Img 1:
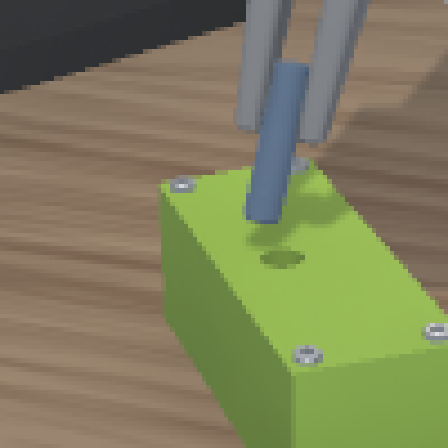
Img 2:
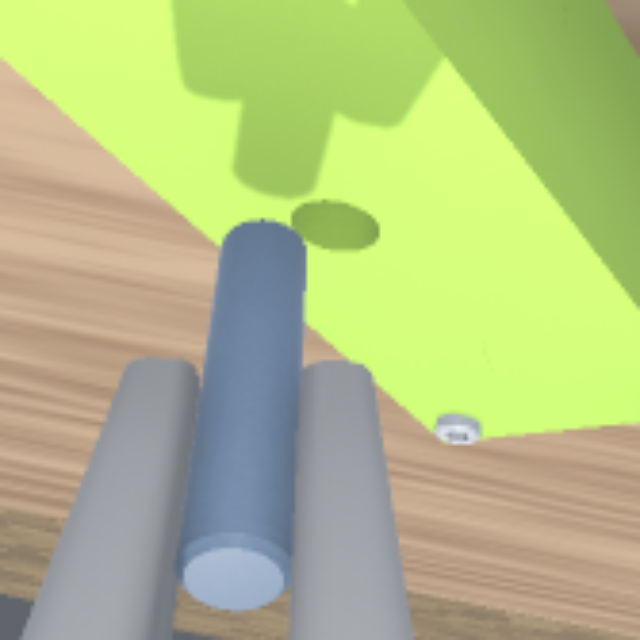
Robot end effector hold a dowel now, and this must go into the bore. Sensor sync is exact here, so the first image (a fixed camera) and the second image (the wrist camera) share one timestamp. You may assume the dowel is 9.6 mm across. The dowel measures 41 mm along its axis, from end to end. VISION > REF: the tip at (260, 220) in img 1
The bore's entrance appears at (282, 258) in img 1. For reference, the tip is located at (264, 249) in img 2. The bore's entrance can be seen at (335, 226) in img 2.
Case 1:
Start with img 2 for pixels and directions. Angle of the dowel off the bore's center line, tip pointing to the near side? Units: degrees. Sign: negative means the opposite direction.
-20.0
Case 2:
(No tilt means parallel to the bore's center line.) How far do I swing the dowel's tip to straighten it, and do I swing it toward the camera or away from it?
20.0°, toward the camera
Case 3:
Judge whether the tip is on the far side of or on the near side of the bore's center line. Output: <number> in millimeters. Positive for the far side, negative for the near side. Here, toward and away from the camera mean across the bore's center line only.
-4.3
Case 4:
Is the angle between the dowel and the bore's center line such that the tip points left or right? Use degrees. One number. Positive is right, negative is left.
-5.6
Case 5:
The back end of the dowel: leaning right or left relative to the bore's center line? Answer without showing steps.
Right
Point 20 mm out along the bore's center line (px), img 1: (280, 188)
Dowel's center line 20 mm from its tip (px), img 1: (276, 145)
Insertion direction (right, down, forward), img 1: [0.14, 0.87, 0.47]
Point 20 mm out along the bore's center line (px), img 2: (306, 381)
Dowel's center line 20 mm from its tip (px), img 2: (251, 381)
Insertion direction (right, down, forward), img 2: [0.16, -0.77, 0.61]
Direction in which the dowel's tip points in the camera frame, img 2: [0.01, -0.54, 0.84]
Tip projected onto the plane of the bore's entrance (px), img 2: (276, 193)
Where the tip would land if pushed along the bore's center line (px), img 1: (261, 247)
